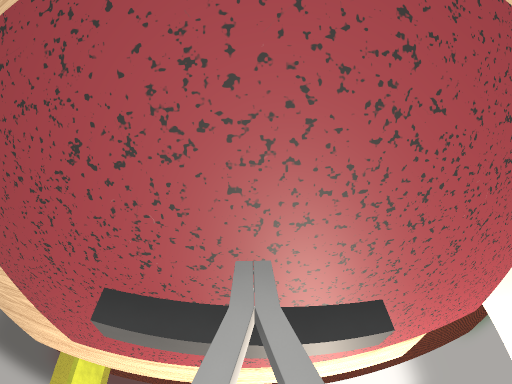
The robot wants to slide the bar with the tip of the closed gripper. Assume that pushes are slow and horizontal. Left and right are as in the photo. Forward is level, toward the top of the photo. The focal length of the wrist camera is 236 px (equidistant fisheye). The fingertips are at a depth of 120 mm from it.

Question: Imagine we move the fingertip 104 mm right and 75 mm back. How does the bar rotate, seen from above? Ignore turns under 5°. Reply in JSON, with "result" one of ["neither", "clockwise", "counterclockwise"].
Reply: {"result": "clockwise"}

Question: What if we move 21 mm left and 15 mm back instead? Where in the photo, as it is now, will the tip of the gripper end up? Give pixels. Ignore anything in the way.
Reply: (217, 287)

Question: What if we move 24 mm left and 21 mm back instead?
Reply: (213, 292)

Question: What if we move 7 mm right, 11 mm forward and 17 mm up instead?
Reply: (268, 284)
